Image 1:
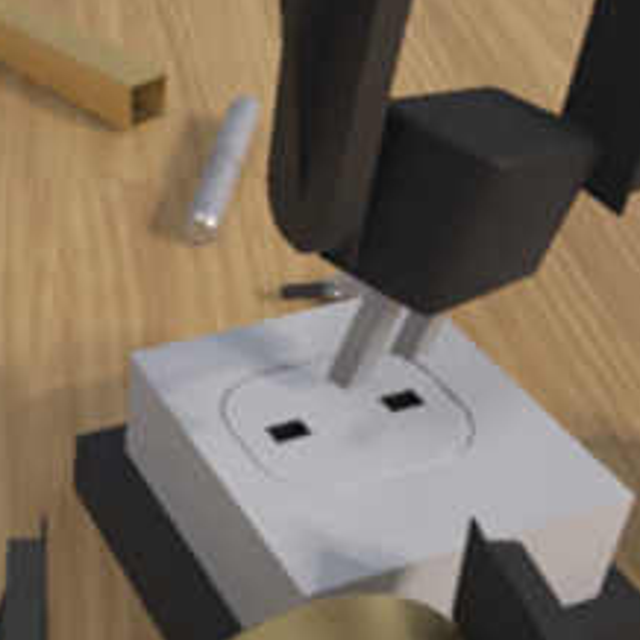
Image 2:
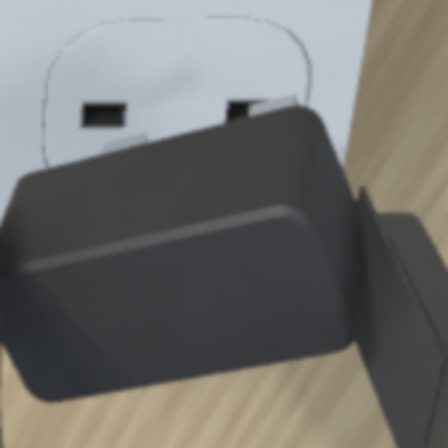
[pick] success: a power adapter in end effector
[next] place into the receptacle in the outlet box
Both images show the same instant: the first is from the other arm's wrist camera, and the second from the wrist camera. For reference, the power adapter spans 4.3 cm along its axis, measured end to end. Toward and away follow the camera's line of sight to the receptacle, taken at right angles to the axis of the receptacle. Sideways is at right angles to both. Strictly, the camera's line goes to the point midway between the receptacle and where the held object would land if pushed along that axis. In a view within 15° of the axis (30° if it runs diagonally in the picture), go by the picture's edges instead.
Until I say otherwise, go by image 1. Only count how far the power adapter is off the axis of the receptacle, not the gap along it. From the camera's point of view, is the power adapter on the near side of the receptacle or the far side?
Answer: The near side.
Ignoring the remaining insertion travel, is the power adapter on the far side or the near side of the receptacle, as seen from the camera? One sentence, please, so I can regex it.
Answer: It is on the near side.
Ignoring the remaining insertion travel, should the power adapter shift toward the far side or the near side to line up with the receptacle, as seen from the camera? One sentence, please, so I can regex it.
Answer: It should shift toward the far side.
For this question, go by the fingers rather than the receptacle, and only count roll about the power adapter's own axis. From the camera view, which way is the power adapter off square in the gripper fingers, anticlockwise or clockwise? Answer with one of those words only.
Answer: anticlockwise
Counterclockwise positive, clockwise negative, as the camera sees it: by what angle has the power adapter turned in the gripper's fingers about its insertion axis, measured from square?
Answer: 27°
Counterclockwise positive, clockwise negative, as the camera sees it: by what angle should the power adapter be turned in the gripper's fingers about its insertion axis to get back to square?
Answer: -27°
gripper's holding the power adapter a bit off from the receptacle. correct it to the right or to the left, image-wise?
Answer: to the left
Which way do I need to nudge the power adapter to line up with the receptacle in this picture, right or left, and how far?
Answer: Left, 3.5 mm
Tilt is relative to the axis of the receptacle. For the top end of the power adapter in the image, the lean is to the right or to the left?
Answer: right
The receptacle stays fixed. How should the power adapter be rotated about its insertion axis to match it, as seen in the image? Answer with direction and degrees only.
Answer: clockwise 27 degrees
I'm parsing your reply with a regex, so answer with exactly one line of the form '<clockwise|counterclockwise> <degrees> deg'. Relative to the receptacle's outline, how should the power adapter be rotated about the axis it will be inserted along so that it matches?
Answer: clockwise 27 deg
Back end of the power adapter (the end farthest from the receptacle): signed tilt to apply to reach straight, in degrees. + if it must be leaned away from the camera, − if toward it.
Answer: -13°
